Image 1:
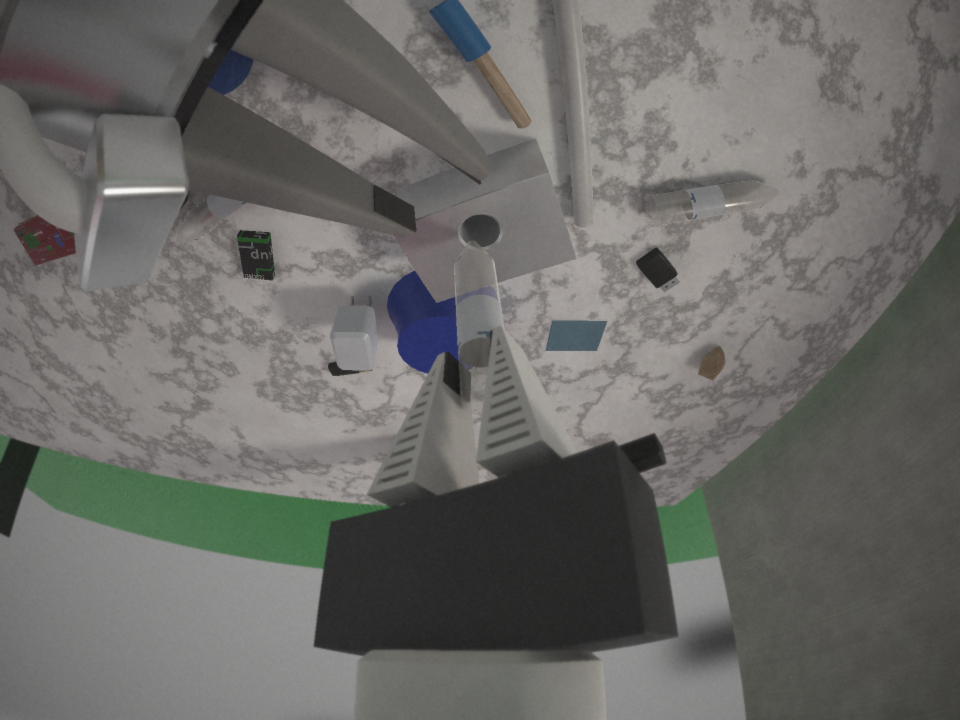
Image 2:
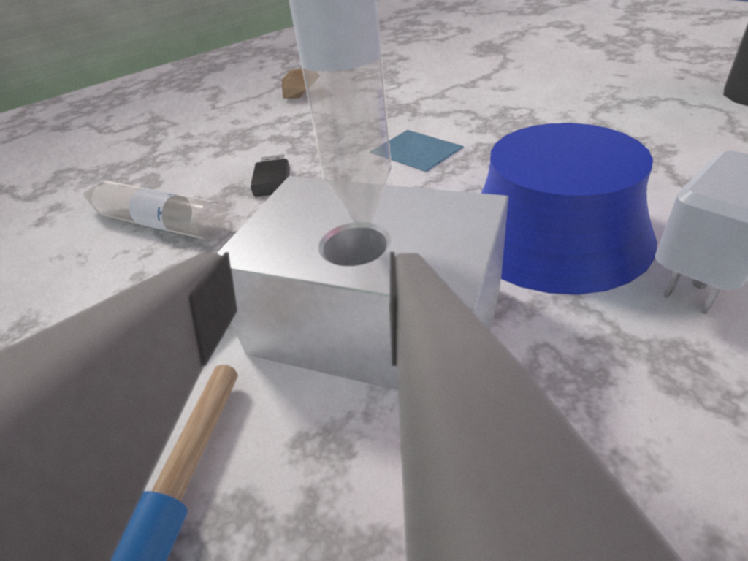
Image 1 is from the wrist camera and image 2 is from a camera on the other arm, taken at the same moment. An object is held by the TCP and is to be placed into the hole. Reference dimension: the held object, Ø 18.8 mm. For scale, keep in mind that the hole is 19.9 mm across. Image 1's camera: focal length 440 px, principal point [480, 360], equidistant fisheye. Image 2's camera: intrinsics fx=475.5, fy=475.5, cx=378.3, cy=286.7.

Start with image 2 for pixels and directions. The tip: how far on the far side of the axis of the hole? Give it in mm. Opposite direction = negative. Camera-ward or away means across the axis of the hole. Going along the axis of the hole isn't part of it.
-2.3

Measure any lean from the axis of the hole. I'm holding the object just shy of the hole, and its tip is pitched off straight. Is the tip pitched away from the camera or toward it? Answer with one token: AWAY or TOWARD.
TOWARD

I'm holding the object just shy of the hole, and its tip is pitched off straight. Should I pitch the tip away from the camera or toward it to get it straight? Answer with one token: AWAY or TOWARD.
AWAY

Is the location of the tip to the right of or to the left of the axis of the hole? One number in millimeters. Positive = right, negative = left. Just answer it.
3.8

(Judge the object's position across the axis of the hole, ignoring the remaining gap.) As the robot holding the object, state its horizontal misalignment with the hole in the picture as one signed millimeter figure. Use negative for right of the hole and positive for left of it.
-3.8 mm
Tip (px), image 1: [472, 244]
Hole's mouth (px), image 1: [480, 232]
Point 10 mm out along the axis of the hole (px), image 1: [481, 244]
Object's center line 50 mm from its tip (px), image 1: [479, 320]
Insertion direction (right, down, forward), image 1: [-0.04, -0.77, 0.63]
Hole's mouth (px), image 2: [354, 242]
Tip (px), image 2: [364, 223]
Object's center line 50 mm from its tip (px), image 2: [337, 33]
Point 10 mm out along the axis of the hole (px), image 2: [349, 215]
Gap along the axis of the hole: 7.9 mm
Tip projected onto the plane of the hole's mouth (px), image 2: [367, 245]
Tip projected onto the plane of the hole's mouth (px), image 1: [471, 235]

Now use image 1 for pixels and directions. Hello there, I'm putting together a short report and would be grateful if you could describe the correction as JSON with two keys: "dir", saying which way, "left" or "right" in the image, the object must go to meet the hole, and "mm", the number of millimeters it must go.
{"dir": "right", "mm": 4.3}

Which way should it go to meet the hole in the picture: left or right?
Right
